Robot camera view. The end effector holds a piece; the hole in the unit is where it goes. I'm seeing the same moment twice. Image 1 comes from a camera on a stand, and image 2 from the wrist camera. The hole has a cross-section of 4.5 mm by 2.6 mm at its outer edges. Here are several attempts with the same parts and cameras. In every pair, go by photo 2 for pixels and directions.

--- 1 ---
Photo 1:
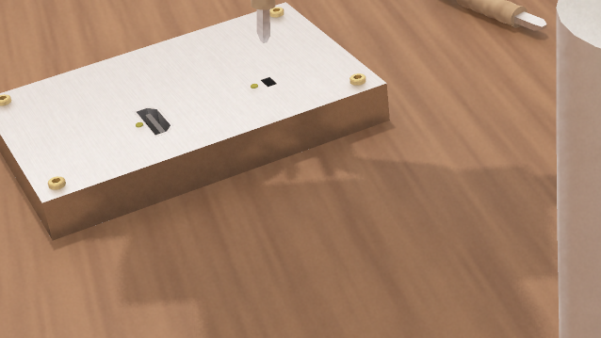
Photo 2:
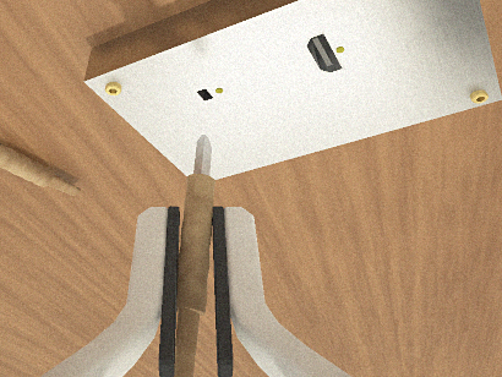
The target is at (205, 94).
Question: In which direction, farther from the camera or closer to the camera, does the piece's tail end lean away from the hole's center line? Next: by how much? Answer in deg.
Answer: farther, 5°
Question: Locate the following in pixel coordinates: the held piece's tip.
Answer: (205, 136)

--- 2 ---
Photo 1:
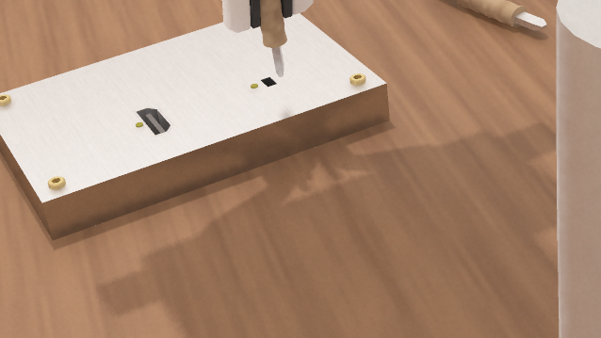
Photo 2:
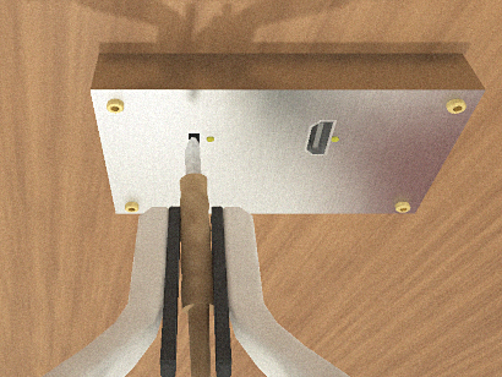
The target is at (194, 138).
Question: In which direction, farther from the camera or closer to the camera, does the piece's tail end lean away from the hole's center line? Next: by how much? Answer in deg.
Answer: 0°
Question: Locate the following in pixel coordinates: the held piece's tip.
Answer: (191, 139)

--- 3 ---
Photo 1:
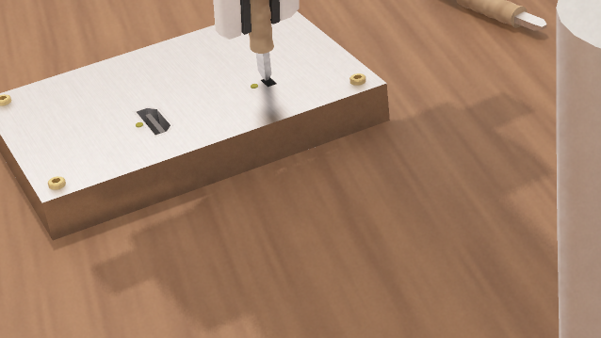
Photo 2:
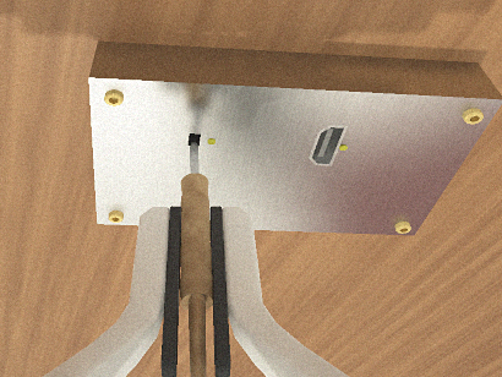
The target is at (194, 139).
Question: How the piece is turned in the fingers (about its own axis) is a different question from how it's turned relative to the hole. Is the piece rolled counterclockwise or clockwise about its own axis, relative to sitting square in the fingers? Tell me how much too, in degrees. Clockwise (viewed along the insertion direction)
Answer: 0°
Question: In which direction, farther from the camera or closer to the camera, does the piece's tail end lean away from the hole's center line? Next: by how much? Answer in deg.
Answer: closer, 5°
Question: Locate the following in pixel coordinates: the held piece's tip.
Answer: (194, 145)

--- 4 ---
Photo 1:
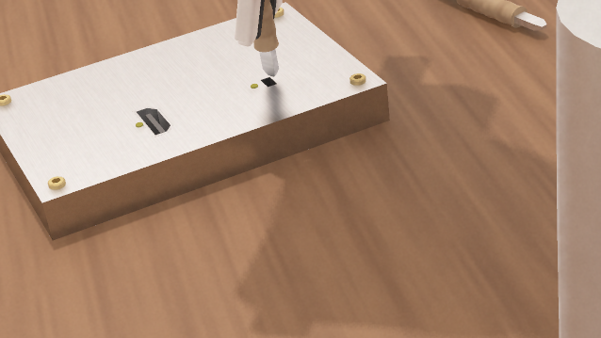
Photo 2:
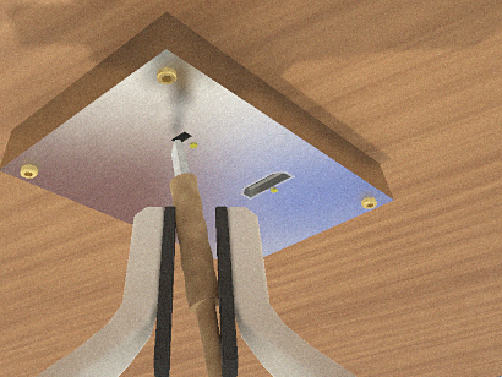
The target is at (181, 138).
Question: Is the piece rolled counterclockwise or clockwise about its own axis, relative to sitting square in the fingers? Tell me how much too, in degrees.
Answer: clockwise, 17°
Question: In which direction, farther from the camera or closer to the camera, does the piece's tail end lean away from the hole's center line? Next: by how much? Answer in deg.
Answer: closer, 1°
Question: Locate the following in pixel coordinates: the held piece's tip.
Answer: (176, 141)

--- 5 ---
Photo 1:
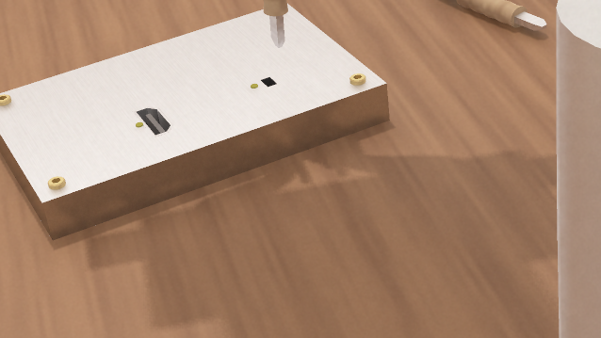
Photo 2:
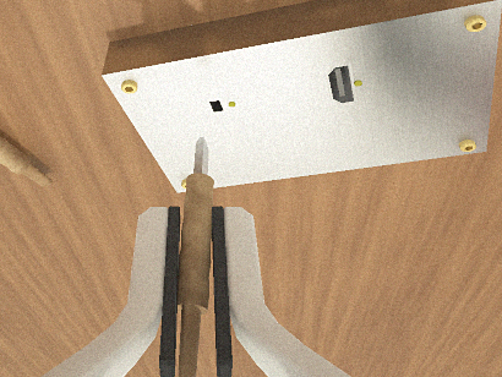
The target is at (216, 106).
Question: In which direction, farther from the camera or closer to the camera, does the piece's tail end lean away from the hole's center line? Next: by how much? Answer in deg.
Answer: farther, 1°
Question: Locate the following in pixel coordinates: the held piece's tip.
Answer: (202, 139)

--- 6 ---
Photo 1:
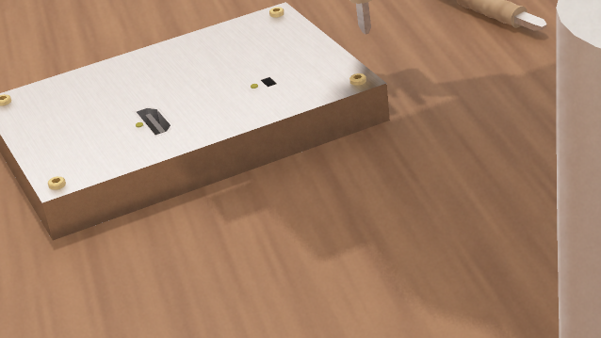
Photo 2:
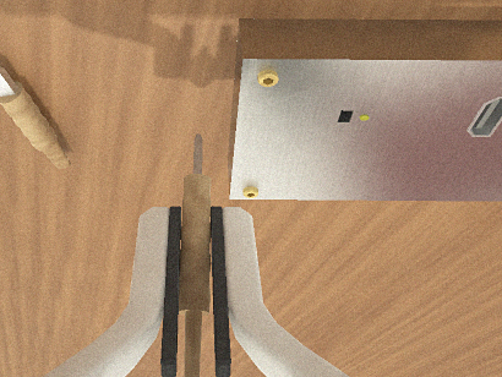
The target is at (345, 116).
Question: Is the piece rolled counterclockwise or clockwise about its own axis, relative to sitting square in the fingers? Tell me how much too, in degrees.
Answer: clockwise, 1°
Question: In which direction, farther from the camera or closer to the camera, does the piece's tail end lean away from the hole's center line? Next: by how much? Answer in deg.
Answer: farther, 5°
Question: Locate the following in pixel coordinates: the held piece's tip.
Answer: (198, 135)
